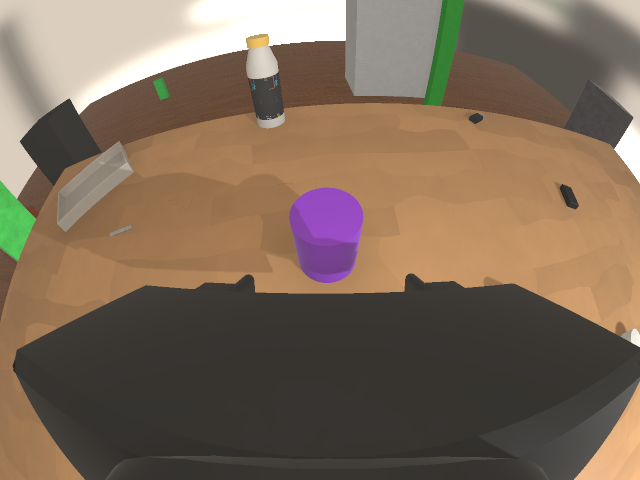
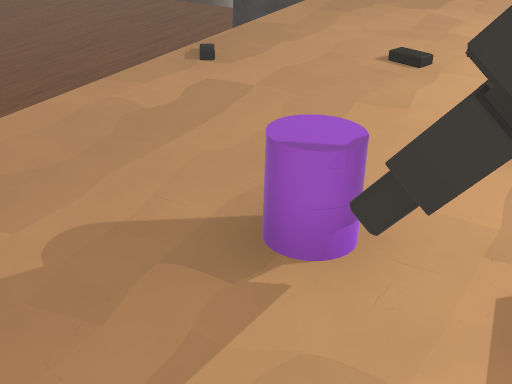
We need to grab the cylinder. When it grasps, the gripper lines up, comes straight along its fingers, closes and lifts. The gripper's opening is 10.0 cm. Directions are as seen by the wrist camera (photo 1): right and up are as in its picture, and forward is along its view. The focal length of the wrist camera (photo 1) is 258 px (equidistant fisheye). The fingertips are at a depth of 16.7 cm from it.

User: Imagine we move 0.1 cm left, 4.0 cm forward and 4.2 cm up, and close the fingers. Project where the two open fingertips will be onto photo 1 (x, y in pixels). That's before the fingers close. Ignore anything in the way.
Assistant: (265, 227) and (388, 226)

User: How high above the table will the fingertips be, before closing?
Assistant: 3.8 cm

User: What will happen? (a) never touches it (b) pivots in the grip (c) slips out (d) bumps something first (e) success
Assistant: e

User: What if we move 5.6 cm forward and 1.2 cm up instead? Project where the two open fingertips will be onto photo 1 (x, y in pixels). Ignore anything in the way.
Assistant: (270, 262) and (384, 261)

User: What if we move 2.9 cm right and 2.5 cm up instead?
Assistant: (298, 249) and (443, 248)
